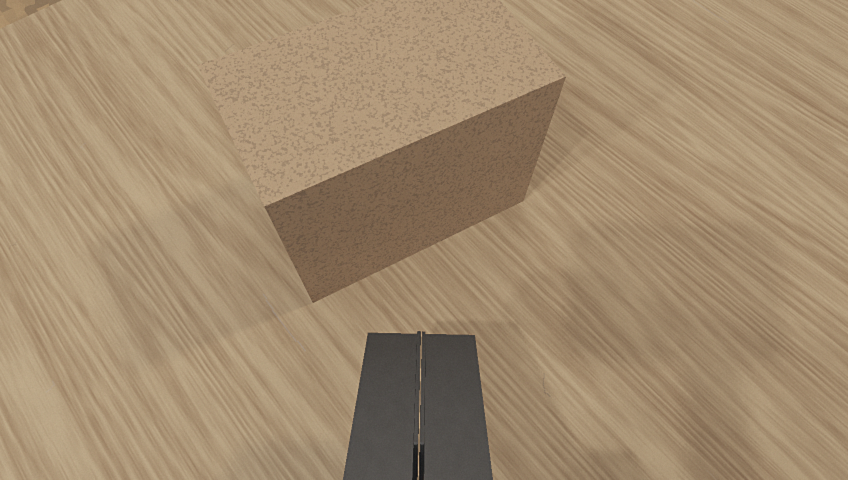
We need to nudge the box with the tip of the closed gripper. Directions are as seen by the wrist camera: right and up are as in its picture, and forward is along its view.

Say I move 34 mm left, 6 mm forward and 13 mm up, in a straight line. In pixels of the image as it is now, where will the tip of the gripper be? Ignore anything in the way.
(291, 299)

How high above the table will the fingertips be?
44 mm

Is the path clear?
Yes
